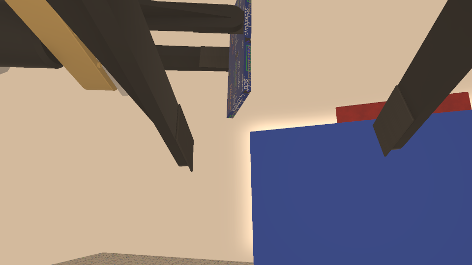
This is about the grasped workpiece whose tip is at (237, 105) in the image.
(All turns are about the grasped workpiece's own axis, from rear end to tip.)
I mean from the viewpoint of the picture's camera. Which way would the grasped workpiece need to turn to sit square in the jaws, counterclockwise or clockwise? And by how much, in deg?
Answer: Counterclockwise, 15°

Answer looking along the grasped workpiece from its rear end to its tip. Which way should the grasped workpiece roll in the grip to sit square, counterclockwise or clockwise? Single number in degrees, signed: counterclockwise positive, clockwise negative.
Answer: -15

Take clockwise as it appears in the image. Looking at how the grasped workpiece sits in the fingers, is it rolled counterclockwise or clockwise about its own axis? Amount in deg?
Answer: Clockwise, 15°
